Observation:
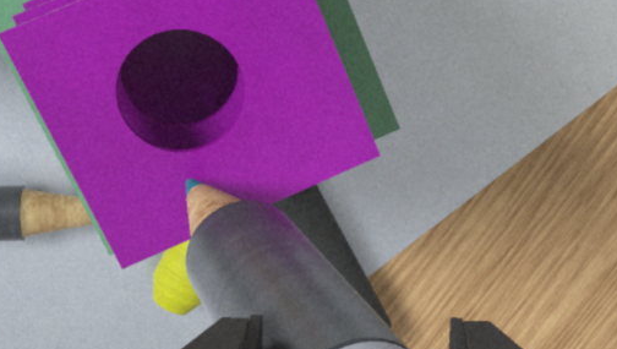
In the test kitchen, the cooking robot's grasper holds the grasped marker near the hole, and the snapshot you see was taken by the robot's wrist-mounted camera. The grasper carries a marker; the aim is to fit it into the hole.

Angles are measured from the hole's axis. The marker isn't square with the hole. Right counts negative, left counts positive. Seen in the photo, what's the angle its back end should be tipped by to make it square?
10.6°
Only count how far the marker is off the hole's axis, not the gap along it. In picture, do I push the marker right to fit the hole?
No
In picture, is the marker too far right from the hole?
Yes
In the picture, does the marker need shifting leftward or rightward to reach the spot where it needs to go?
It needs shifting leftward.
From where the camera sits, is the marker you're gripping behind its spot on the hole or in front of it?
Behind
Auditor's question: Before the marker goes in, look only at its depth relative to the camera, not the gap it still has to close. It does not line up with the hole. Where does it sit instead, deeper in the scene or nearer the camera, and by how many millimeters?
Deeper in the scene, 15.6 mm
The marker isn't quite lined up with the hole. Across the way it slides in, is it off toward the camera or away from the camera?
away
